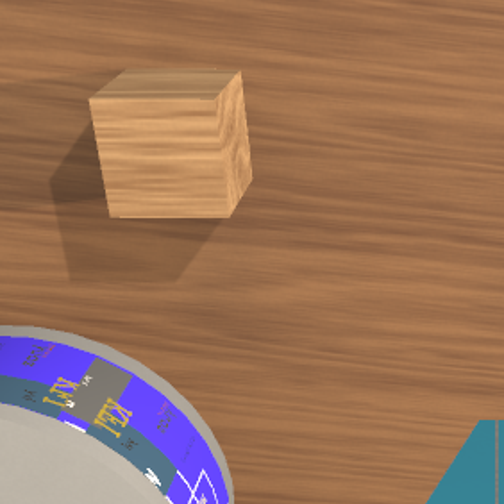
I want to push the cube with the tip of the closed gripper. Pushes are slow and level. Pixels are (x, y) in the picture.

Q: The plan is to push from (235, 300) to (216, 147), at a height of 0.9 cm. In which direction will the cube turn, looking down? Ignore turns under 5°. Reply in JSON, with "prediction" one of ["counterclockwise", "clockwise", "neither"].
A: {"prediction": "counterclockwise"}
